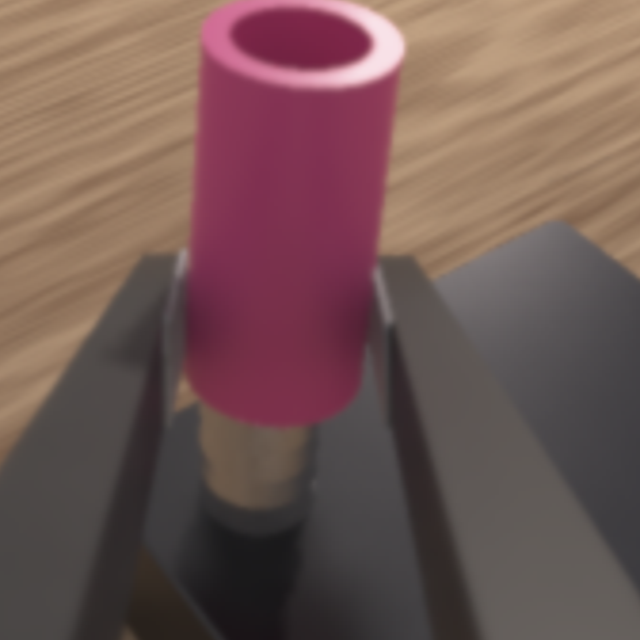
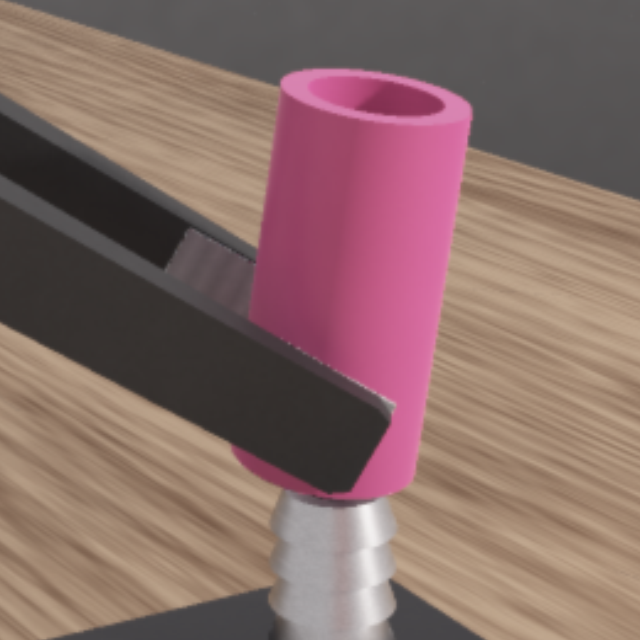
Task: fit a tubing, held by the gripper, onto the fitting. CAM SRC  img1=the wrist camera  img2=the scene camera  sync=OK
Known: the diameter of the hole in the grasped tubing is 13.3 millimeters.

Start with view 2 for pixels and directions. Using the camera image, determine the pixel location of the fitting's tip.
(333, 488)
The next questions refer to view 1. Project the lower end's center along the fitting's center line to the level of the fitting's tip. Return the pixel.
(271, 391)
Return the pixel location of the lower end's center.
(272, 368)
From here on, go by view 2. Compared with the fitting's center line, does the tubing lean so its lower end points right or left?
left
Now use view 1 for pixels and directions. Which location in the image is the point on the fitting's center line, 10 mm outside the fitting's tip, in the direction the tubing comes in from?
(265, 312)
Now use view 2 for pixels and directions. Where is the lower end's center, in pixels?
(321, 459)
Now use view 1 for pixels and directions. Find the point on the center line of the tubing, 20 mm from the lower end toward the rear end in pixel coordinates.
(287, 203)
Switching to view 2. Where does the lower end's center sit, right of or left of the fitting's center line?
left
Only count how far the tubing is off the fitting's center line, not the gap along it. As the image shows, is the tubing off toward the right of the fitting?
No
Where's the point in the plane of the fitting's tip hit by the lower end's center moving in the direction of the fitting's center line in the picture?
(321, 491)
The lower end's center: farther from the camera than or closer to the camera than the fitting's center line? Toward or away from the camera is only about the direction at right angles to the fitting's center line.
closer
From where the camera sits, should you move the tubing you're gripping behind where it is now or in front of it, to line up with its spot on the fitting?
Behind
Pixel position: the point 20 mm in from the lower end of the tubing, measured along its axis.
(349, 270)
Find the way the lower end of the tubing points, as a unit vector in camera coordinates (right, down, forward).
[-0.11, 0.97, 0.22]
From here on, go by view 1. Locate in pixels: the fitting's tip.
(262, 382)
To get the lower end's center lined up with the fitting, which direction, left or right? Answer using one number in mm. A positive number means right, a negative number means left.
-1.0
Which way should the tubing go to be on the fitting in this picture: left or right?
left
